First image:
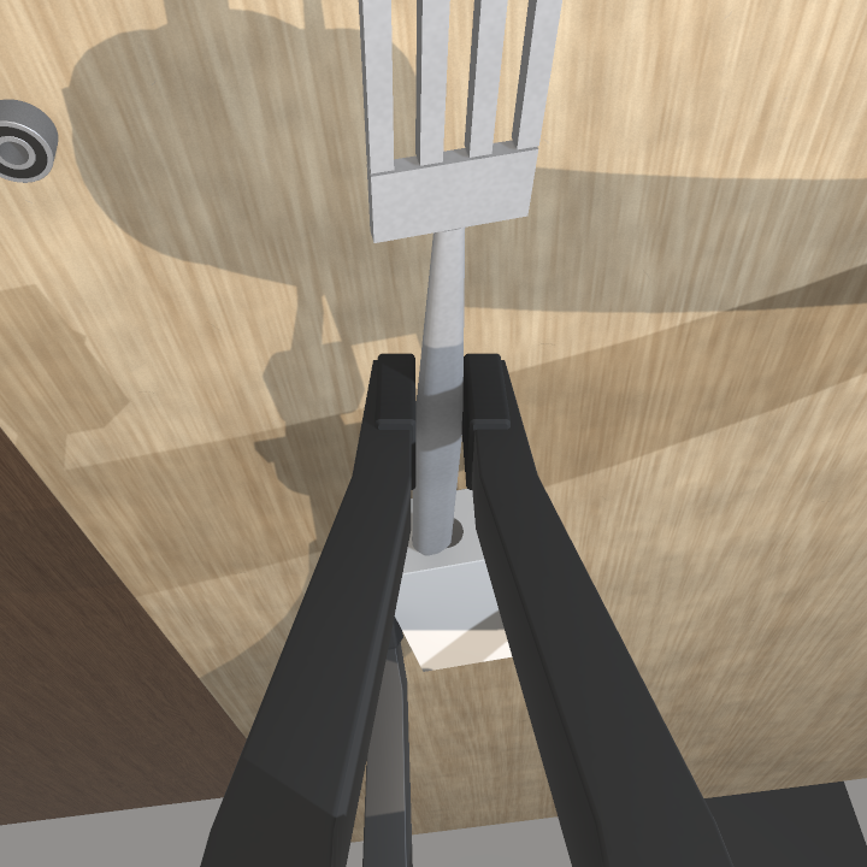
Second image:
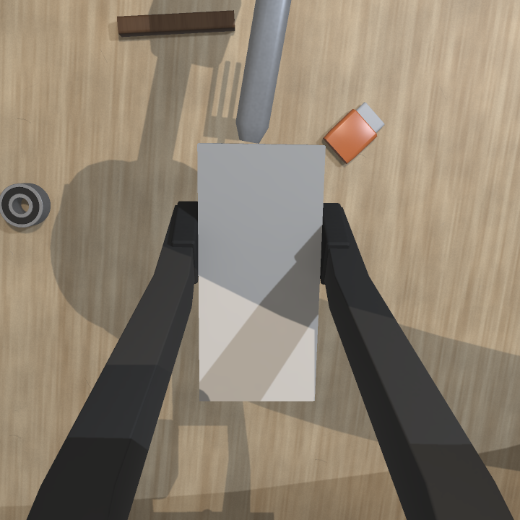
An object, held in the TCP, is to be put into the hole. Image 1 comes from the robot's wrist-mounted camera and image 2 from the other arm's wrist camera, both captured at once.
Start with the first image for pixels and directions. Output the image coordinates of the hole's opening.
[439, 533]
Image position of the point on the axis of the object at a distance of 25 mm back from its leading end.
[434, 493]
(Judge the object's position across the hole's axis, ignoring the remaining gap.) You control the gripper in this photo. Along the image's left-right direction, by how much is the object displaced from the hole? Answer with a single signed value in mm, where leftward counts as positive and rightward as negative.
+2.5 mm
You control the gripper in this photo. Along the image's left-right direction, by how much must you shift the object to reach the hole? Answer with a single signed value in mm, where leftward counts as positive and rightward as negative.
-2.5 mm
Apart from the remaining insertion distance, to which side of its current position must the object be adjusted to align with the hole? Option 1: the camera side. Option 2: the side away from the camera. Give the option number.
2
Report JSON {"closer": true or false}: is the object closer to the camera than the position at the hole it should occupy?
{"closer": true}
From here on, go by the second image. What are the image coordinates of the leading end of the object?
[249, 141]
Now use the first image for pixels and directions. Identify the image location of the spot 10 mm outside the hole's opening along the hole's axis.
[432, 512]
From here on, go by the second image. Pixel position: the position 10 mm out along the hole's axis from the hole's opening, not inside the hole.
[257, 102]
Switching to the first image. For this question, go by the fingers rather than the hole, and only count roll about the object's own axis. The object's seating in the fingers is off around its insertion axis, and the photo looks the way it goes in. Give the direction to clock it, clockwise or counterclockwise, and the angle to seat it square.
clockwise, 14°
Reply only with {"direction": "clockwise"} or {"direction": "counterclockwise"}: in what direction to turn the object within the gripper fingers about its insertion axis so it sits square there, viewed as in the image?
{"direction": "clockwise"}
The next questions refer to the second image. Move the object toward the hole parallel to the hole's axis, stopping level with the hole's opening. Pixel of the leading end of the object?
[249, 143]
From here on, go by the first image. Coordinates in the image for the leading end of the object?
[431, 548]
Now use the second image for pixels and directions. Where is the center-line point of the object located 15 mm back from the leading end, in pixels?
[260, 77]
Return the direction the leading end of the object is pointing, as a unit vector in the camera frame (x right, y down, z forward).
[-0.18, 0.95, 0.24]
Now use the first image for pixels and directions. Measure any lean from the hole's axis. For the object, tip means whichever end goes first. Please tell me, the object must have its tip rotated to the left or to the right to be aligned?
To the right.
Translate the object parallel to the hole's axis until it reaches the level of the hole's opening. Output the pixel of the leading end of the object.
[431, 549]
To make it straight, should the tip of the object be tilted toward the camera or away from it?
The tip should be tilted 3° toward the camera.
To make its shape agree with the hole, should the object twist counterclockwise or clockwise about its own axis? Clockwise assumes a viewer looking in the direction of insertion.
Clockwise
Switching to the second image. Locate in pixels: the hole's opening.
[257, 143]
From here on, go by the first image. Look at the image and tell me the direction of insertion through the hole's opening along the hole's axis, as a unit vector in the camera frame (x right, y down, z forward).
[0.14, 0.52, 0.85]
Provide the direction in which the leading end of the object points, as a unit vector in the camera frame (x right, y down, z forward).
[-0.02, 0.51, 0.86]
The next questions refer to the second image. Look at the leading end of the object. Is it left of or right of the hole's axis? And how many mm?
1.9 mm left
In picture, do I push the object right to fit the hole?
Yes
